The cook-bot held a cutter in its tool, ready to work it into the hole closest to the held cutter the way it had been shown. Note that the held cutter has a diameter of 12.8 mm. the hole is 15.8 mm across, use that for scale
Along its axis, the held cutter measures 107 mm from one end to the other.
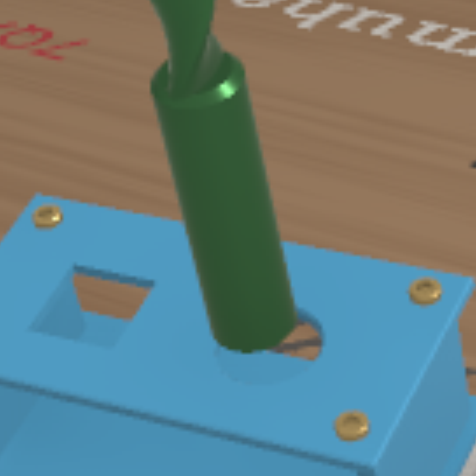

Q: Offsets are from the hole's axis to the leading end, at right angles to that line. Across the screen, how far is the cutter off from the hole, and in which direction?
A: 1.3 mm to the left
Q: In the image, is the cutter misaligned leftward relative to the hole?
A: Yes
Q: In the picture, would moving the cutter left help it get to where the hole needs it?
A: No
